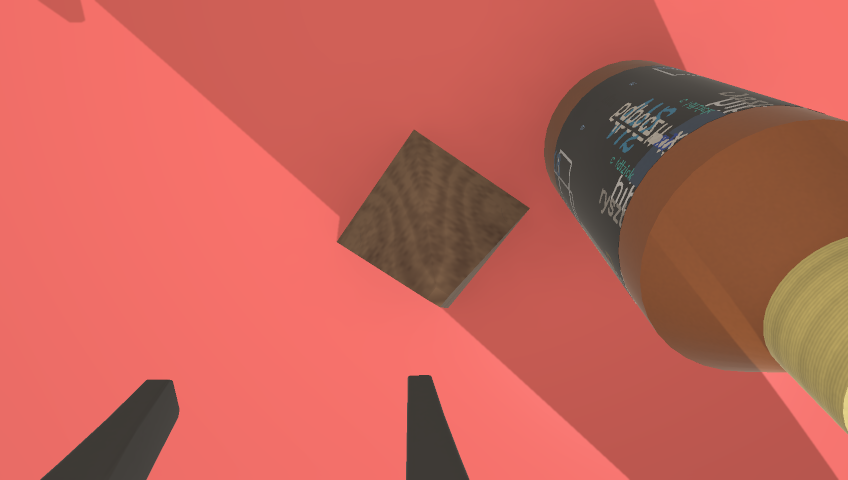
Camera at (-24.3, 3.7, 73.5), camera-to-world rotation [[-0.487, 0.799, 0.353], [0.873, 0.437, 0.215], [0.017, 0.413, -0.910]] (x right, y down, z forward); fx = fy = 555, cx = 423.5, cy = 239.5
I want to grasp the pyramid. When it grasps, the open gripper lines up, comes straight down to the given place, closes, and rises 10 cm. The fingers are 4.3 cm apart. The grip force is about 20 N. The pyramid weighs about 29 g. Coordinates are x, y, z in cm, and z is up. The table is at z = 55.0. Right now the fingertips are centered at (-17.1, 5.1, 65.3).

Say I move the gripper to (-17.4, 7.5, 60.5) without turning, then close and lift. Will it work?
No

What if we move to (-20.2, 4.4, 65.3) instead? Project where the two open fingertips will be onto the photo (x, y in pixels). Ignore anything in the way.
(198, 247) and (462, 243)

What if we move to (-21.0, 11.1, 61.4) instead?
(525, 273) and (696, 271)
